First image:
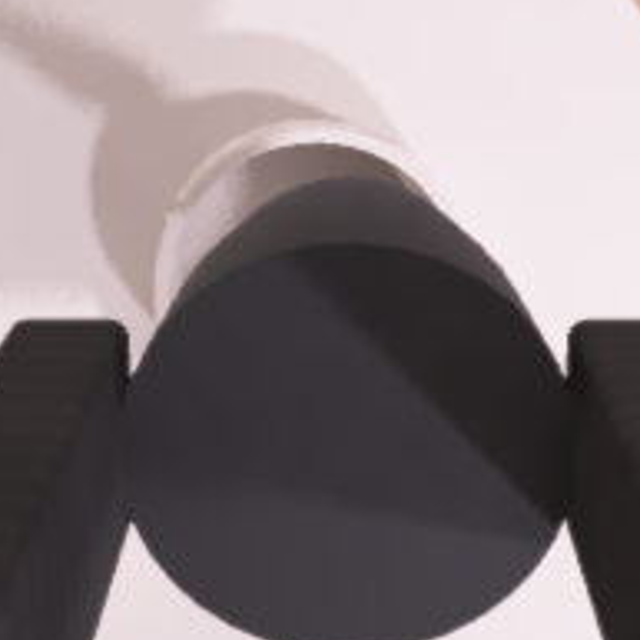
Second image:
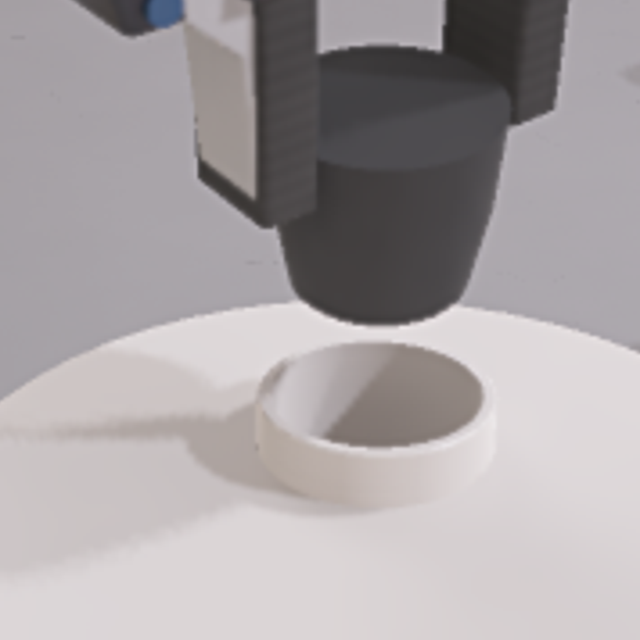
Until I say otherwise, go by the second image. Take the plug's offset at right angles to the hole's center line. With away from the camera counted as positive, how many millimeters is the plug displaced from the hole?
2.3 mm
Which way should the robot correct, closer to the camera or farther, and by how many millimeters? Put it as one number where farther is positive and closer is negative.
-2.3 mm
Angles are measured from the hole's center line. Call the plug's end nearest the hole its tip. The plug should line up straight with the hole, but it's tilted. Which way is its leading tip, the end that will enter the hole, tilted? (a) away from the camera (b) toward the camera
a
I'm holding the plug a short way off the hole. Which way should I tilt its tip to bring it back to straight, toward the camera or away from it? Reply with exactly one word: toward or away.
toward
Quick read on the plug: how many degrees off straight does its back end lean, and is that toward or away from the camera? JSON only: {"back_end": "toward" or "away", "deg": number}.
{"back_end": "toward", "deg": 11}
